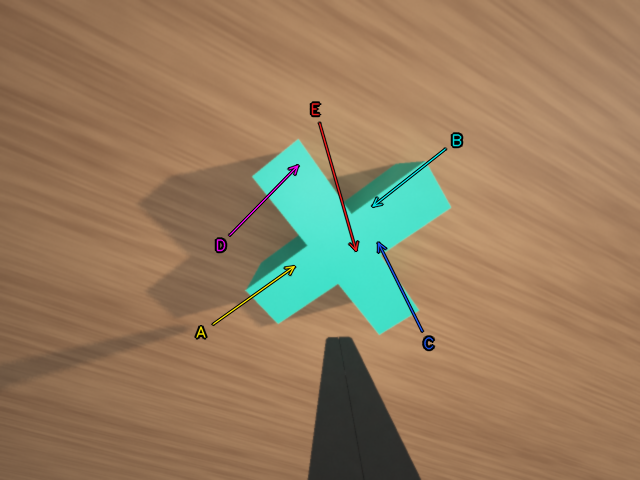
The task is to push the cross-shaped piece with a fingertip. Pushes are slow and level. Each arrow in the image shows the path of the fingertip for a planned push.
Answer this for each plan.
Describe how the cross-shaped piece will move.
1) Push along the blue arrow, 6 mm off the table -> It slides, and turns counterclockwise by about 15° (seen from above).
